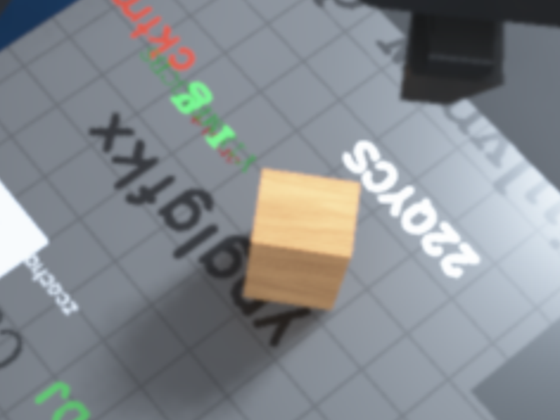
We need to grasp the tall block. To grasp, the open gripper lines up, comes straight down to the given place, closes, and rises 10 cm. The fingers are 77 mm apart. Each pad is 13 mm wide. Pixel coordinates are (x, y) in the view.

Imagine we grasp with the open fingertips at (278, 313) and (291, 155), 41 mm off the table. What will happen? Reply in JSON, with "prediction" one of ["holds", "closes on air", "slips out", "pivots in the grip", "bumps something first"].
{"prediction": "holds"}
